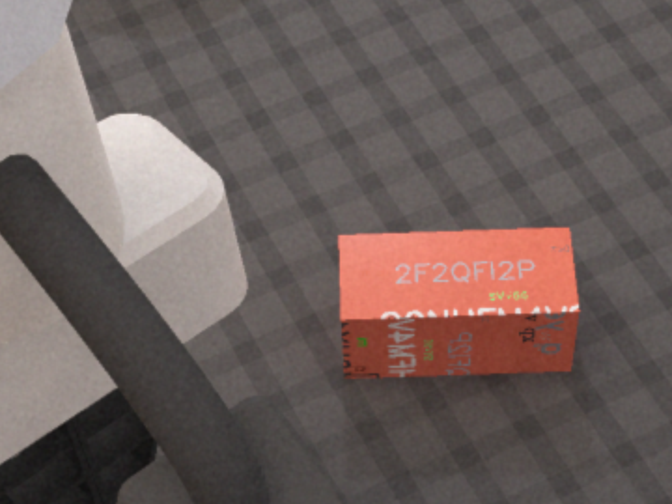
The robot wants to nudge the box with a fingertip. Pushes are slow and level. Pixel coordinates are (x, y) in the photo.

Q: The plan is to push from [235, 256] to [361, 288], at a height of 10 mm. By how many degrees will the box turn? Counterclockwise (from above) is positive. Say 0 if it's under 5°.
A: 0
